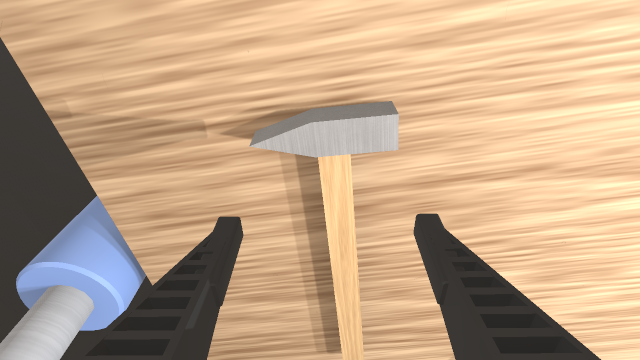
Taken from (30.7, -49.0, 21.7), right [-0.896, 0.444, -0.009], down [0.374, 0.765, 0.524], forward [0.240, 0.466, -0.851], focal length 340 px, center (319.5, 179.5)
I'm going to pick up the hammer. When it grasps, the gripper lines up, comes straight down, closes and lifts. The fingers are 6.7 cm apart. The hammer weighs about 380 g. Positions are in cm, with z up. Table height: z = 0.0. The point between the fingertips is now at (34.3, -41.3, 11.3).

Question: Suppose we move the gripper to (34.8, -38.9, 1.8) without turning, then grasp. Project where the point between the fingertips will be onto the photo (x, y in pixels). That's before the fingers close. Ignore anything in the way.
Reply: (335, 162)

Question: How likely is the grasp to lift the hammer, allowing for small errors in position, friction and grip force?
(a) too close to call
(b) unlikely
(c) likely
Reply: a

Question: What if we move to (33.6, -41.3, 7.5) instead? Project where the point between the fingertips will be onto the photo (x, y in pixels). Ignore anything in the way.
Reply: (339, 170)

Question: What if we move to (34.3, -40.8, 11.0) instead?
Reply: (333, 229)

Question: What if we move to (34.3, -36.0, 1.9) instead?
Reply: (359, 192)

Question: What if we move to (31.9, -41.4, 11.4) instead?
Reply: (383, 202)

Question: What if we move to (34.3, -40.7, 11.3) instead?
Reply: (334, 236)

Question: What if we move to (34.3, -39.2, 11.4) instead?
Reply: (349, 261)

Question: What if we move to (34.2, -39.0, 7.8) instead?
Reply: (346, 212)

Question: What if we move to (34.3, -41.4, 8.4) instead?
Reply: (326, 183)
